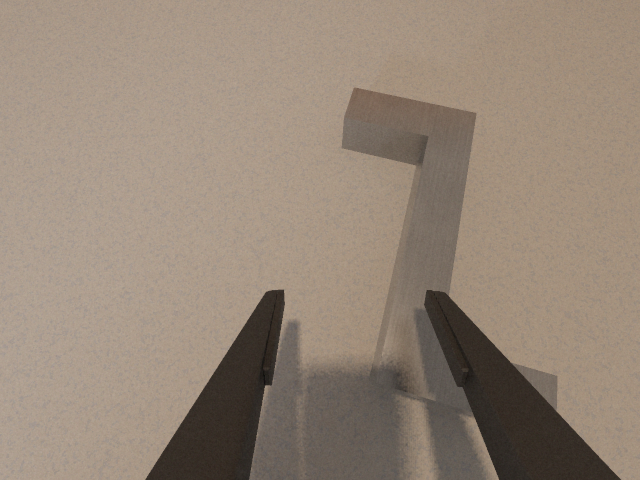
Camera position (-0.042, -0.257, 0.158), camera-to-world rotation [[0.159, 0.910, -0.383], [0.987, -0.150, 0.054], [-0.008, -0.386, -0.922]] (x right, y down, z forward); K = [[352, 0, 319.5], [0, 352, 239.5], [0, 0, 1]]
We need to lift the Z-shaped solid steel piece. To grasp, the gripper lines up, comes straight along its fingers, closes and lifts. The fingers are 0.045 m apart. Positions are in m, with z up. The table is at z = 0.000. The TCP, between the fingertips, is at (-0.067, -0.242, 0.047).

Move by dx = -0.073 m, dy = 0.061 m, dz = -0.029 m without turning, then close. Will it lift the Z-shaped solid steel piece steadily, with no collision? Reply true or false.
false

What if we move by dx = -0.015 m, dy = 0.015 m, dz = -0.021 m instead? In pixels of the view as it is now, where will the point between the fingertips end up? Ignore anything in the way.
(379, 265)

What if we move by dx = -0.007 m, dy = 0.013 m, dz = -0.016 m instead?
(381, 282)
